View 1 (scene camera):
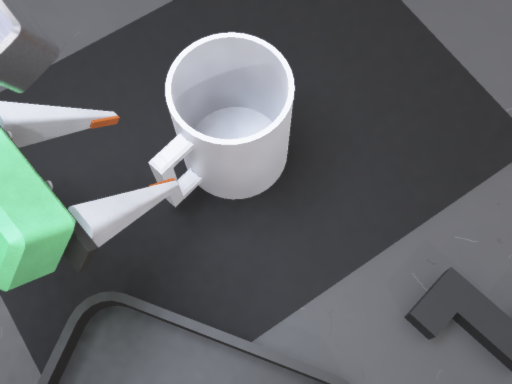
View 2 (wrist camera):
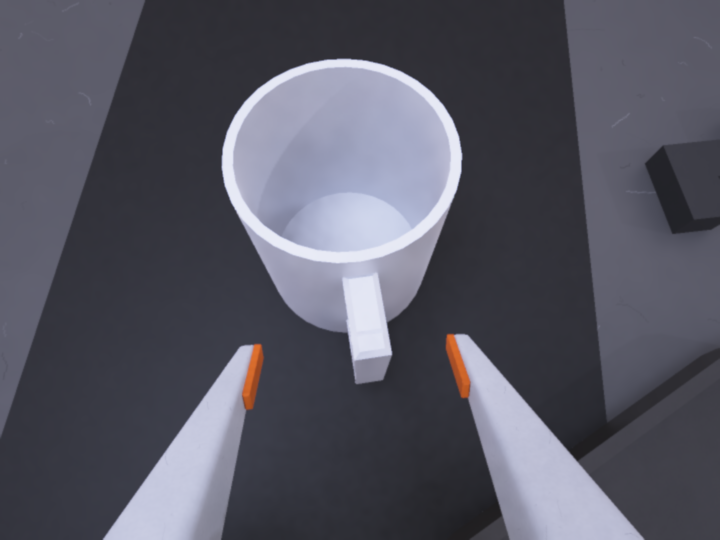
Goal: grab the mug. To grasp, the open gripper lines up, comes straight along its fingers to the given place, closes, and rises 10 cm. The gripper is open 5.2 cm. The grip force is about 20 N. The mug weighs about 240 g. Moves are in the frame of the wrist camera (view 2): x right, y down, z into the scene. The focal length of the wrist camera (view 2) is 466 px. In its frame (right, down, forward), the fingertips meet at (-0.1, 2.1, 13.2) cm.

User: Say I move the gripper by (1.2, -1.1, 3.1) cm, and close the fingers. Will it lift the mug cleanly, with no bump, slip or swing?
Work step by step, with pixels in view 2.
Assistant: Open fingertips: (316, 302) and (464, 294)
Their height above the table: 7.3 cm
Way in: clear.
The fingers overlap it by 1.8 cm from their tips.
Width at the pads: 1.4 cm
Once gripped, the pads press on it head-on.
Weight: about 240 g
Center of mass: (348, 235)
The pads can hold that.
Answer: Yes

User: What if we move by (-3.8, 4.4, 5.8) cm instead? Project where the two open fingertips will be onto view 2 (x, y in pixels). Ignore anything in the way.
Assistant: (198, 435) and (326, 428)

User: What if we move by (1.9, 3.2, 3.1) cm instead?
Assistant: (334, 425) and (482, 417)
